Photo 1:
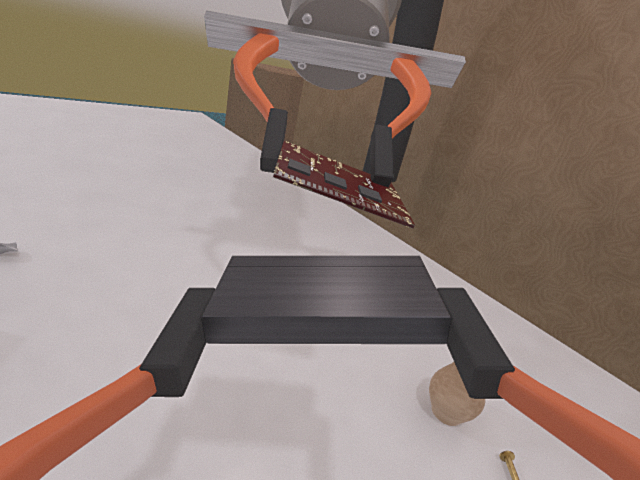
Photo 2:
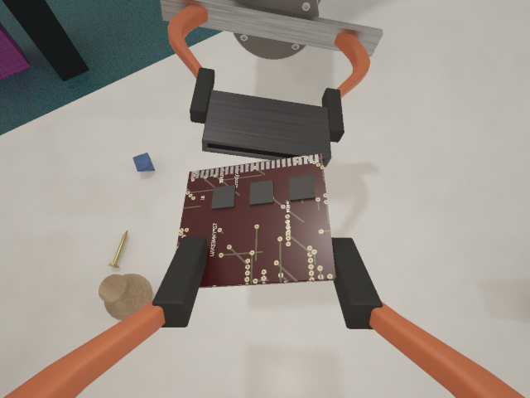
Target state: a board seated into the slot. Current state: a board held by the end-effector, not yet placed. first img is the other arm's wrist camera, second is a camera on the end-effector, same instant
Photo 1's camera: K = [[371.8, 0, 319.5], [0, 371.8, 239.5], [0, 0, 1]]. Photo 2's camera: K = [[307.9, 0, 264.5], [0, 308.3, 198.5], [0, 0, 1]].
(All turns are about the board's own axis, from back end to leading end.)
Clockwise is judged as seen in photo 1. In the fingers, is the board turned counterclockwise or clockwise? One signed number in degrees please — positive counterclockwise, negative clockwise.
-13
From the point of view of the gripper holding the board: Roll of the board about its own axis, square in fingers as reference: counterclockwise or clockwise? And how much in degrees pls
13 degrees counterclockwise
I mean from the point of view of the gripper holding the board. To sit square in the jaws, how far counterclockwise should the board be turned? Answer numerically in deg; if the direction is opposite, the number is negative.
-13
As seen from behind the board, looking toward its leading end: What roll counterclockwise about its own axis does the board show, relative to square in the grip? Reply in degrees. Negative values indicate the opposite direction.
13
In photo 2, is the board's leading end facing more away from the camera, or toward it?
Away
